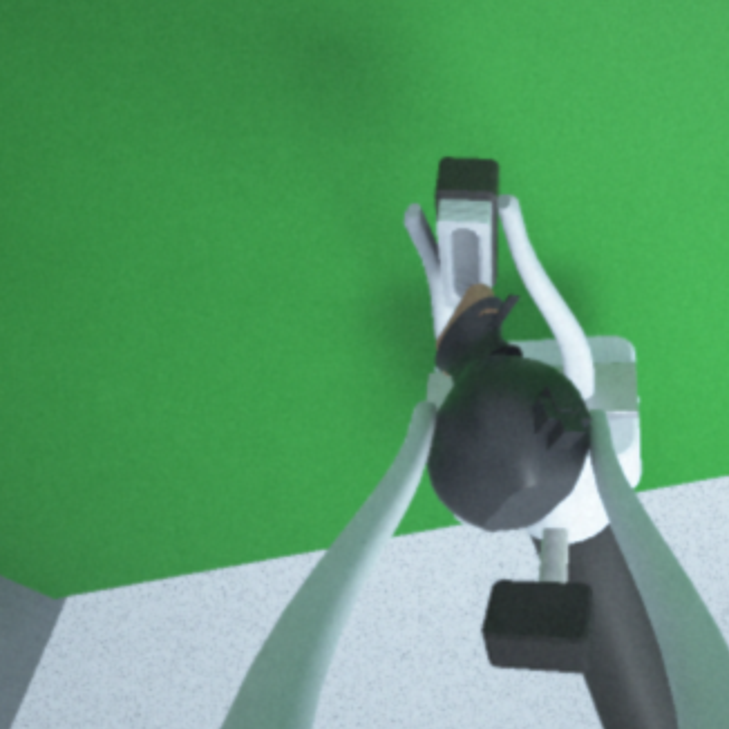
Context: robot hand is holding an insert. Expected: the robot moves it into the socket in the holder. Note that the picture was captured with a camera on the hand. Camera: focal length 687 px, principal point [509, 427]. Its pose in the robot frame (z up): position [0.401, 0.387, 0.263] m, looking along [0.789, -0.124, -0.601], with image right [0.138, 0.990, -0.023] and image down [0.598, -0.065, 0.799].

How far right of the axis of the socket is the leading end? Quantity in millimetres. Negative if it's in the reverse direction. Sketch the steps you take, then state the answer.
Leading end at [462, 316], socket at [465, 268]
Gap along the axis ≈ 14.4 mm
Pushed straight in, it lands at [465, 275]
Its miss has a component of 1.4 px right
Scale that way ≈ 3.68 px/mm
Offset = 1.4 / 3.68 = 0.4 mm
Final answer: 0.4
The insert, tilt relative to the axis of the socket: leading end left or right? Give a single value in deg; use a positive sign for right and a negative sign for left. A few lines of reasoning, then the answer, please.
Leading end at [462, 316]
50 mm back along its center line: [519, 482]
If it were straight, that would be at [445, 489]
The difference has a component of 72.4 px right
At about 4.36 px/mm, that's 72.4 / 4.36 = 16.6 mm
Its rear end leans asin(16.6 / 50) = 19° that way, so its leading end points left
Final answer: -19
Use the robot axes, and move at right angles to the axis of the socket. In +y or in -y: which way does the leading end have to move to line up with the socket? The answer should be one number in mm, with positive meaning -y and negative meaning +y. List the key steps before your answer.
Move right ≈ -0.4 mm, along [0.26, 0.97, 0.00]
Move away from the camera ≈ -2.7 mm, along [0.96, -0.26, -0.13]
y: -0.4 × 0.97 + -2.7 × -0.26 = 0.3 mm
Final answer: -0.3
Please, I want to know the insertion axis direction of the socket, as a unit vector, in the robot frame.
[-0.12, 0.03, -0.99]
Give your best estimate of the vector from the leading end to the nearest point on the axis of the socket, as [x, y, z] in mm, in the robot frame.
[-2.7, 0.3, 0.3]
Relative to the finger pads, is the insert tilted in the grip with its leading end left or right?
left
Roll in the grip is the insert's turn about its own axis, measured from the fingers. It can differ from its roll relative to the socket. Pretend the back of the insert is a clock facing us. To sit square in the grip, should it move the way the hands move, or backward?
It should move backward, 28°.
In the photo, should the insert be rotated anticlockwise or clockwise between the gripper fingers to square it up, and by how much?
It should be rotated 28° anticlockwise between the fingers.
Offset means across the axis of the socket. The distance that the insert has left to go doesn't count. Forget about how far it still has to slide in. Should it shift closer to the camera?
Yes
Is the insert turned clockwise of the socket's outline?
Yes.
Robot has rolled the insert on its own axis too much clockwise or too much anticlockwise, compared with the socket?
clockwise
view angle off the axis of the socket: 48 degrees
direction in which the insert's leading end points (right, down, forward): [-0.30, -0.84, 0.46]
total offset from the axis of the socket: 2.7 mm
